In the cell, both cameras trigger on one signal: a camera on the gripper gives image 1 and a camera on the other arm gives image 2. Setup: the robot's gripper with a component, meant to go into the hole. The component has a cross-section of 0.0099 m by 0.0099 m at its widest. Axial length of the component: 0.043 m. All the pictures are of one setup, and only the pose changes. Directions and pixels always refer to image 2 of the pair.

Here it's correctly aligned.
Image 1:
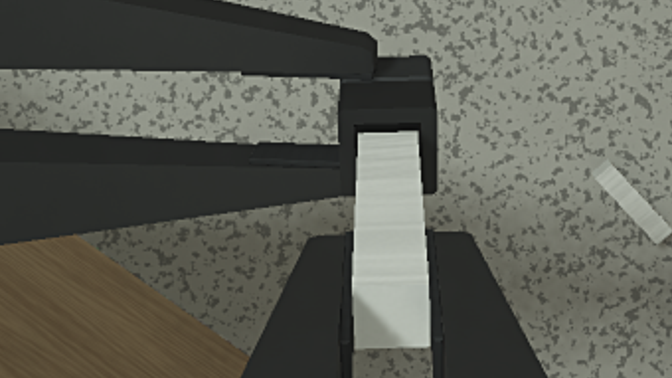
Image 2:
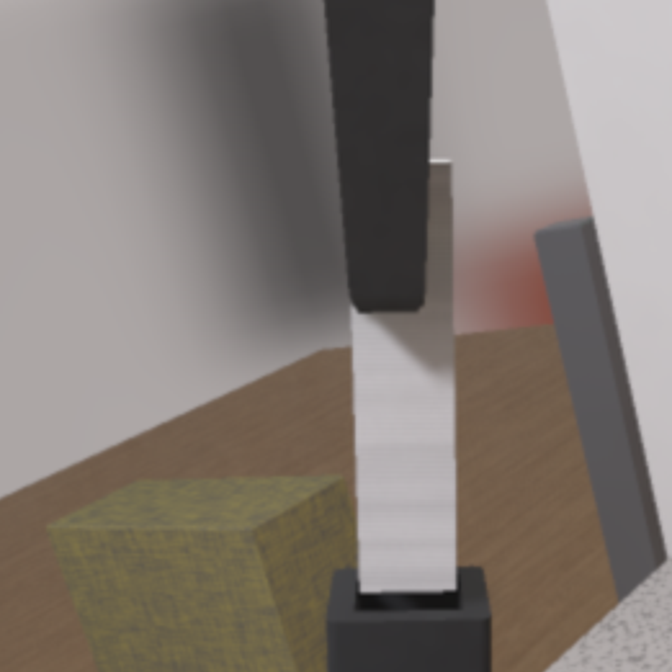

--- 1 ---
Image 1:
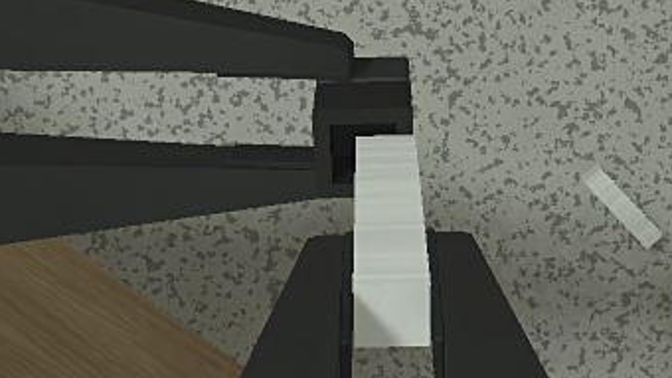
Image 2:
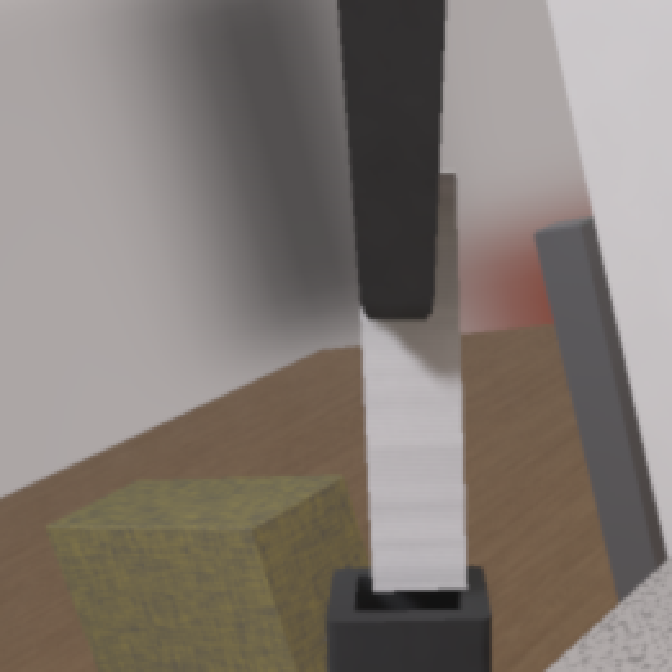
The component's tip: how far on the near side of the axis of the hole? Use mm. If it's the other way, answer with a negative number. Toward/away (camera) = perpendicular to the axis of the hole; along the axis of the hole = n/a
-3.7
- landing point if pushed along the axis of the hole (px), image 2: (420, 580)
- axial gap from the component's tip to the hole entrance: 0.7 mm

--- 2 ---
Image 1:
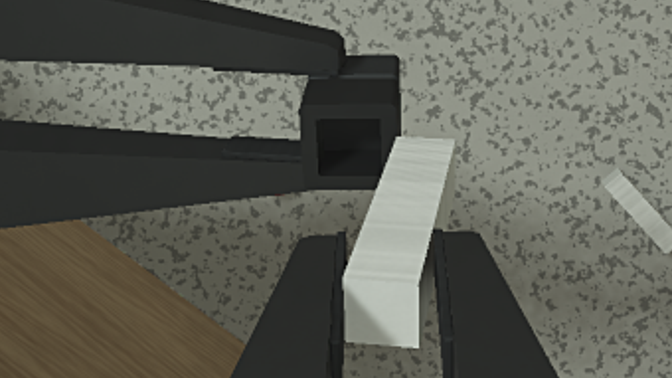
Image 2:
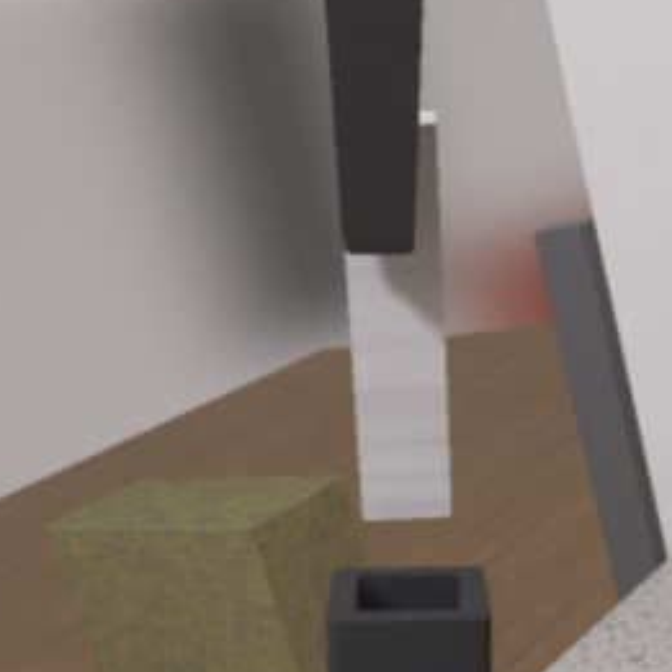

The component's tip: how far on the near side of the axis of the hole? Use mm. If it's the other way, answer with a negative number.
-13.5
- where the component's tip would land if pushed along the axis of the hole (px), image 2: (408, 553)
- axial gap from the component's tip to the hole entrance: 6.4 mm
